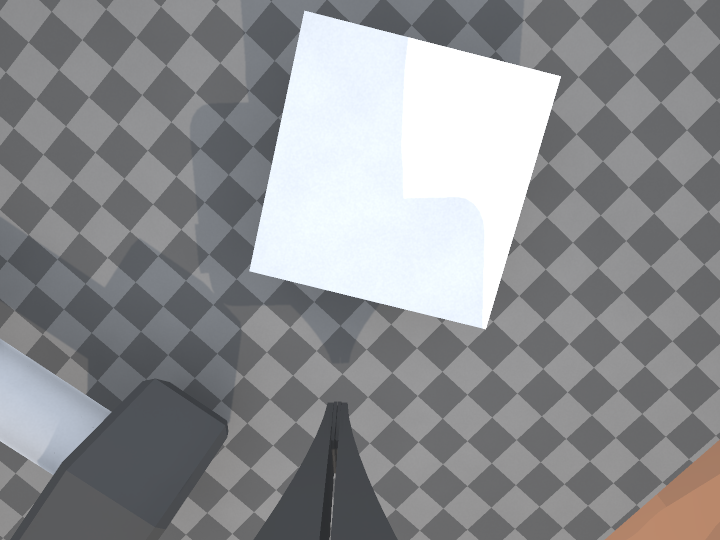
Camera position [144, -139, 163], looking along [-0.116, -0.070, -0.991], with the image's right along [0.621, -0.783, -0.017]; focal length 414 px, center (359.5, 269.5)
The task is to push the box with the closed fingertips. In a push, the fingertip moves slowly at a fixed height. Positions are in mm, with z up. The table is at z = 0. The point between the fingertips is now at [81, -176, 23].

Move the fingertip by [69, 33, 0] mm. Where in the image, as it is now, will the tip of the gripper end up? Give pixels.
[389, 208]

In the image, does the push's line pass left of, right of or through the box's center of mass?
Through it

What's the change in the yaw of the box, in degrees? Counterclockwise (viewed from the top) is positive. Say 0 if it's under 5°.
0
